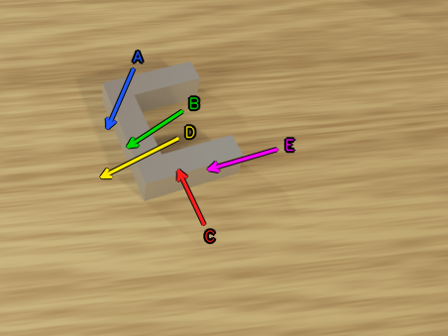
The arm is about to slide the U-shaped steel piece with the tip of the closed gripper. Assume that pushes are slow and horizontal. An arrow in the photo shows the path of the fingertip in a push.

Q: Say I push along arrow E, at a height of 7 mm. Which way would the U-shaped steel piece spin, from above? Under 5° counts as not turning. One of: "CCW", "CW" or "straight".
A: CW
